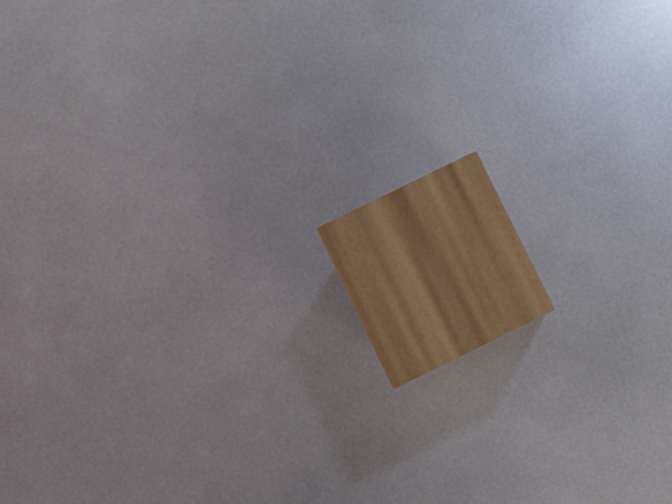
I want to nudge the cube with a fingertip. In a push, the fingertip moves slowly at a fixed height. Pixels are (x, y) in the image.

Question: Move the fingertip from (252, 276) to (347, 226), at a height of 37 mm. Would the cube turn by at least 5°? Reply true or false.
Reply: true
